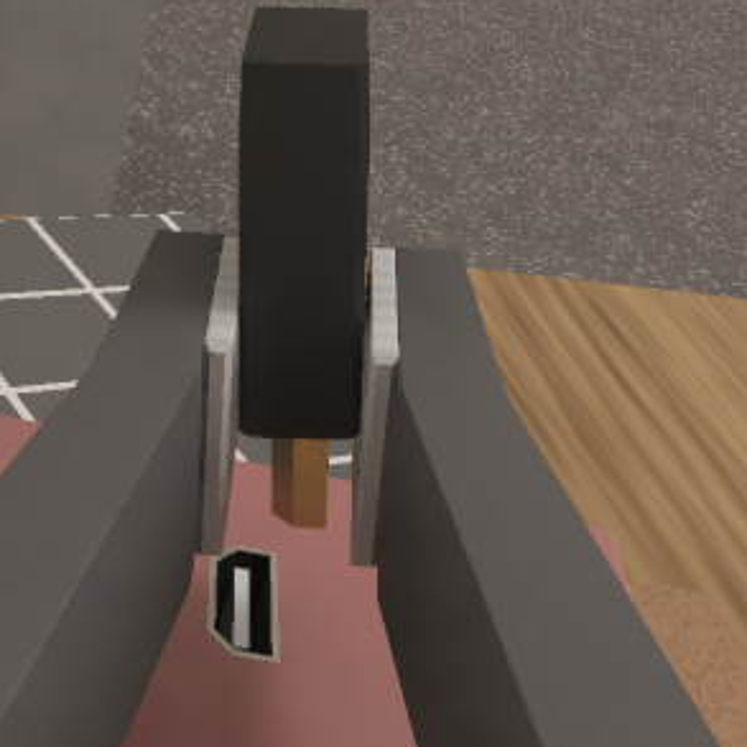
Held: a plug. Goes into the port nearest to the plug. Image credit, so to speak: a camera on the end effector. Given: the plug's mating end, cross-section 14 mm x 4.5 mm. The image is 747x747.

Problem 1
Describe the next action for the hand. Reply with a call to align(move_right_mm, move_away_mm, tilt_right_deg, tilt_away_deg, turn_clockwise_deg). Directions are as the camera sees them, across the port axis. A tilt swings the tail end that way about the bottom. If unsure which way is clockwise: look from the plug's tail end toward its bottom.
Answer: align(-2.1, 2.5, 13, -2, -4)
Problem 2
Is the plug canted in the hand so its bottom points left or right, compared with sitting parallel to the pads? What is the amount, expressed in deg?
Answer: right, 3°
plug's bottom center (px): [301, 486]
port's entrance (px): [243, 599]
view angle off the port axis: 53°
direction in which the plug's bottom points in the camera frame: [-0.02, 0.91, 0.41]
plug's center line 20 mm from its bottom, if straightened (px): [361, 278]
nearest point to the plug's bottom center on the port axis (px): [281, 464]
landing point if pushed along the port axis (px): [261, 622]
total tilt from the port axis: 13°
